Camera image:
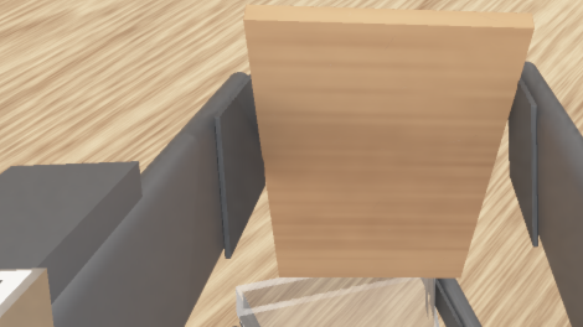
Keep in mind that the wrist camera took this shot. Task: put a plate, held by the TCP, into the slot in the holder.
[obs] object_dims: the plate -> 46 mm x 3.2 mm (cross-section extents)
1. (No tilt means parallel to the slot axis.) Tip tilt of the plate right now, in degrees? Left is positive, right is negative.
+6°
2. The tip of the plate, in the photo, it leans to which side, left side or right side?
left
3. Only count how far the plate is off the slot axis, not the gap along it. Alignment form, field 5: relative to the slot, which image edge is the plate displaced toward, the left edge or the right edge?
Right edge
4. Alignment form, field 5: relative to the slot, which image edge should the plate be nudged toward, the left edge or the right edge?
Left edge
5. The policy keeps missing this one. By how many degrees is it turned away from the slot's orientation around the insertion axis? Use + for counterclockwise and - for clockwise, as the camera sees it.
-10°
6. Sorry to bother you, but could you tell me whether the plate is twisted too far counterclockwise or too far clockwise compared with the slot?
Clockwise
